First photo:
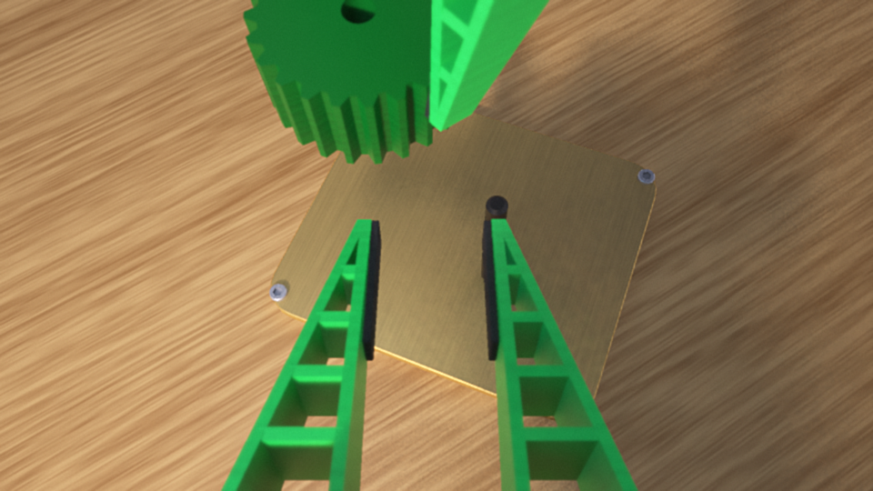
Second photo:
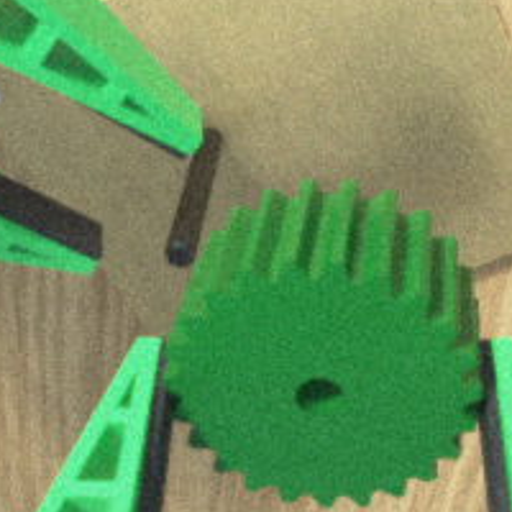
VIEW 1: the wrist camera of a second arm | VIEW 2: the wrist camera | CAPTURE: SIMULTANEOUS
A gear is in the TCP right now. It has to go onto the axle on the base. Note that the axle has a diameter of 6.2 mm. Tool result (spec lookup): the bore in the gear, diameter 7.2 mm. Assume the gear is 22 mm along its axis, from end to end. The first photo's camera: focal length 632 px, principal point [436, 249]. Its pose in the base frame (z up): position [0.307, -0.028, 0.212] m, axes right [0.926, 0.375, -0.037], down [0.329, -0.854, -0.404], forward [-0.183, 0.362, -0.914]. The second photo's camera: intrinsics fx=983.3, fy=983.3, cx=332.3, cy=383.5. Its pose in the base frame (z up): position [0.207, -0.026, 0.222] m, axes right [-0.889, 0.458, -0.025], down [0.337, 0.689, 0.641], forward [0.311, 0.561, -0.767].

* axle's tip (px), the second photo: [179, 257]

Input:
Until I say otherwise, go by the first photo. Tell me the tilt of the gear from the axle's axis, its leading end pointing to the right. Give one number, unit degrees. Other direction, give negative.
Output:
-2
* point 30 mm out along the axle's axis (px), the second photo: [154, 350]
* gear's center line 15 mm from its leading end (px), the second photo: [325, 365]
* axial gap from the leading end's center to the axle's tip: 35.7 mm
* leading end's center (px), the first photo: [369, 77]

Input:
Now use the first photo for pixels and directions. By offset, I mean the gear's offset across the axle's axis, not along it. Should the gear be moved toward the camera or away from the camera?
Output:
toward the camera

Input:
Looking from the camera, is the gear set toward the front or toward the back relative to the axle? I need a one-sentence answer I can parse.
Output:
It is set toward the back.
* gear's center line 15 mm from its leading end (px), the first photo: [362, 34]
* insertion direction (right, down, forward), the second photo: [0.02, -0.64, 0.77]
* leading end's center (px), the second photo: [334, 307]
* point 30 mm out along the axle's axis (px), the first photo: [504, 142]

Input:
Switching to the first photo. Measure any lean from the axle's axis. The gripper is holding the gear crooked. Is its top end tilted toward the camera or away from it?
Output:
toward

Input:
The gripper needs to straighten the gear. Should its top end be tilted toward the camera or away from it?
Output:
away
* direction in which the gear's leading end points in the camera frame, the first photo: [0.00, 0.35, 0.94]
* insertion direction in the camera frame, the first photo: [0.04, 0.40, 0.91]

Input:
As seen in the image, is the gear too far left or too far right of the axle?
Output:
Too far left

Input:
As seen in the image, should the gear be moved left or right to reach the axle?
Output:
Right
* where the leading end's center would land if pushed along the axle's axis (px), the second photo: [338, 197]
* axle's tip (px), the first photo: [497, 203]
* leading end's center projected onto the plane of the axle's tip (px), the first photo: [385, 159]

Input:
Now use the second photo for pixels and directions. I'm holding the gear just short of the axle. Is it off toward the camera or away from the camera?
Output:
It's off toward the camera.

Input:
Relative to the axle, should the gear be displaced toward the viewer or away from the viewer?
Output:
Away from the viewer
